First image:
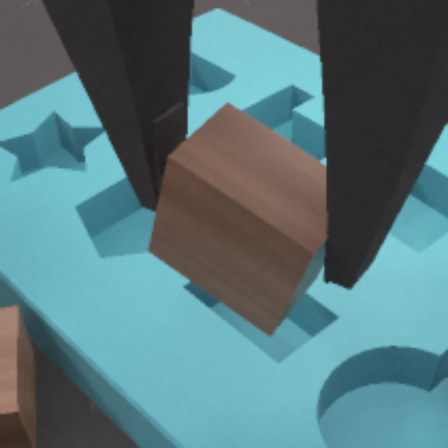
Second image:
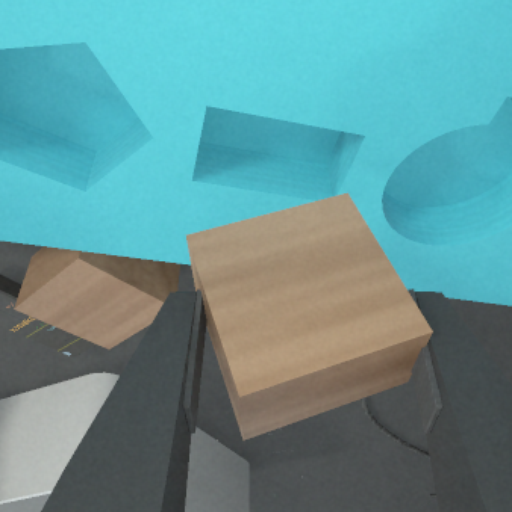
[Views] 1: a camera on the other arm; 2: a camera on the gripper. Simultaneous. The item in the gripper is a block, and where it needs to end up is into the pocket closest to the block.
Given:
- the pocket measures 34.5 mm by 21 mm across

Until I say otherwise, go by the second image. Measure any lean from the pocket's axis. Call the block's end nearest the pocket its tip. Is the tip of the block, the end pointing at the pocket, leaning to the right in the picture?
No
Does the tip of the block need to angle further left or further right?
Further right
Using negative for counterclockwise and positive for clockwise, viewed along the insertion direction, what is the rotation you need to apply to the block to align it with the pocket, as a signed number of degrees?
+14°
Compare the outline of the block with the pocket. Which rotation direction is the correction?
Clockwise
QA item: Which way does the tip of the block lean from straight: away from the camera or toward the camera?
The tip leans 4° toward the camera.
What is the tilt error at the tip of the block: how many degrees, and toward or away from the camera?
4° toward the camera
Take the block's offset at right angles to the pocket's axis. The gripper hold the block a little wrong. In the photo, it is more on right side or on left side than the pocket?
Left side
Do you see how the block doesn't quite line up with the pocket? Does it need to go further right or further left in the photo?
It needs to go further right.
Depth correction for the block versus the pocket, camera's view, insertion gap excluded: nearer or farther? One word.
nearer
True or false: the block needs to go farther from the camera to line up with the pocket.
False
